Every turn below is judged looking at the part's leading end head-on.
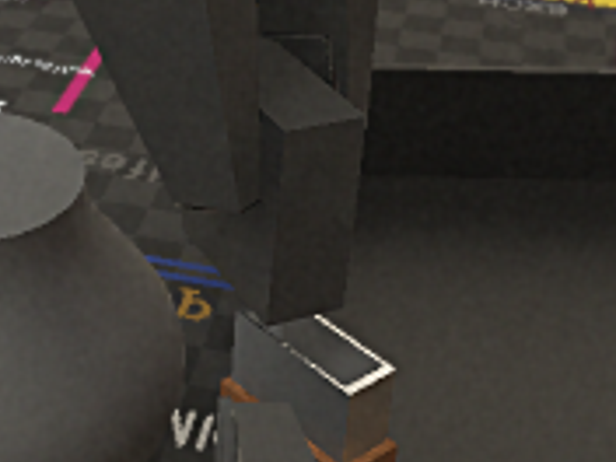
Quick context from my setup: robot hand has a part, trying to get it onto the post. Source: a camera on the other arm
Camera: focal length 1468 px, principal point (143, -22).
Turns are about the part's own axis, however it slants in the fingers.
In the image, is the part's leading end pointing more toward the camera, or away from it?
Away
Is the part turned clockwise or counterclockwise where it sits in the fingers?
Counterclockwise
